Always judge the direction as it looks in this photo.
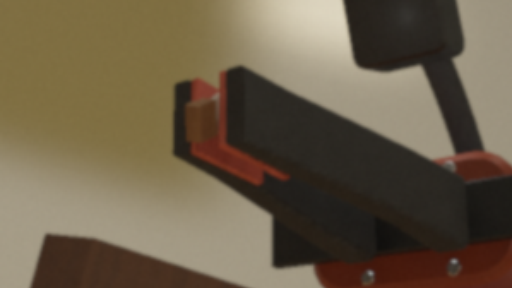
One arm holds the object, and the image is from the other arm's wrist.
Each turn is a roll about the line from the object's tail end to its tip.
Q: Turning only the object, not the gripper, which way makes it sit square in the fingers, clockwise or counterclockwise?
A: counterclockwise

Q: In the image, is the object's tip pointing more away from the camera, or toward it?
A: toward

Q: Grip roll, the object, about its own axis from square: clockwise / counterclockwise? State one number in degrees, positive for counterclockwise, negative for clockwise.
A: -18
